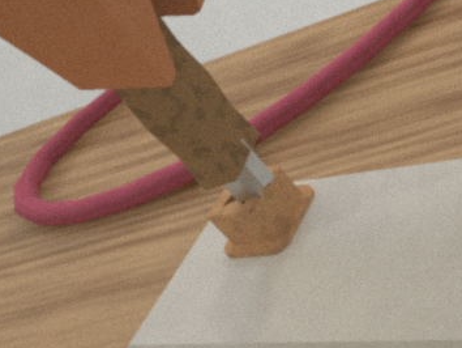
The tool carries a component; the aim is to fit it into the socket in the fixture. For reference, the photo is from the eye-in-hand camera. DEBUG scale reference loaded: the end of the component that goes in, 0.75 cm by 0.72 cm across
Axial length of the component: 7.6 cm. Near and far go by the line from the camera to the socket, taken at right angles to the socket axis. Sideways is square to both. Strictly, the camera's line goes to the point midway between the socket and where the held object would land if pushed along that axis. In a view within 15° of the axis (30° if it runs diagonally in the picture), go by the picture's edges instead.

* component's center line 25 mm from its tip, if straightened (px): (168, 88)
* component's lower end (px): (256, 187)
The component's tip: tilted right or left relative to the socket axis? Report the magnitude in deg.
0°
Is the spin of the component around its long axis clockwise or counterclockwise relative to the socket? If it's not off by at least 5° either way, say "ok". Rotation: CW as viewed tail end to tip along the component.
counterclockwise
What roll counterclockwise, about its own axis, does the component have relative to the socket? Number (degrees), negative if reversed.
11
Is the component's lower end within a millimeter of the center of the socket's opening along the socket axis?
yes
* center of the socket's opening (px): (242, 190)
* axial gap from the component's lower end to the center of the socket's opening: 0.2 mm
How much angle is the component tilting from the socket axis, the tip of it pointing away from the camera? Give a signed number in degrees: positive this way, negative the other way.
0
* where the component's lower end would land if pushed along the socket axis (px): (256, 187)
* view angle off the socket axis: 61°
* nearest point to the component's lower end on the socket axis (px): (242, 189)
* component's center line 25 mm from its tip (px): (168, 88)
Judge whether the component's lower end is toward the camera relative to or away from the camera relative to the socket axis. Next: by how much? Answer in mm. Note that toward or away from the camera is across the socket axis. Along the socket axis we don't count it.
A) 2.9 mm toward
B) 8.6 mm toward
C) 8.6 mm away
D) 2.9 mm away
A
